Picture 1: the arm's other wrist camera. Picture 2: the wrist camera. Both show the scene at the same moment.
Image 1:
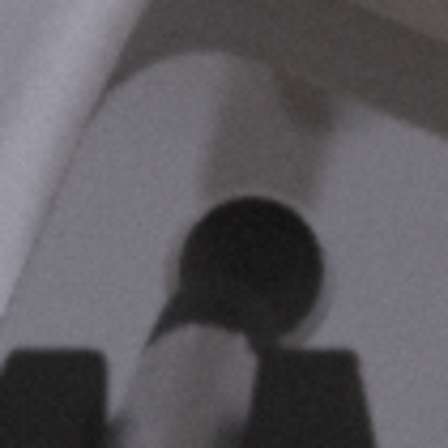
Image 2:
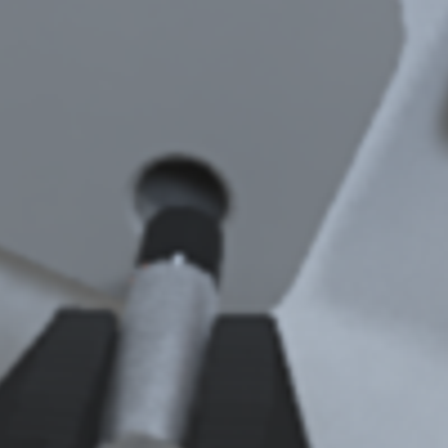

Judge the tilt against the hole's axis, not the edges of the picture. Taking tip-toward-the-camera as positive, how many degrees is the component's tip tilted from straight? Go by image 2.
7 degrees
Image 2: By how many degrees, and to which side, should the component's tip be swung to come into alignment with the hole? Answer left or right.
3 degrees, right
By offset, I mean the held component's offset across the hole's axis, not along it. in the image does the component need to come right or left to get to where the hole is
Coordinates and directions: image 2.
left
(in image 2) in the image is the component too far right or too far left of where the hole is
too far right
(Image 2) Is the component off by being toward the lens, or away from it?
Toward the lens, 1 mm.
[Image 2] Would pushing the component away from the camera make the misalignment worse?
No
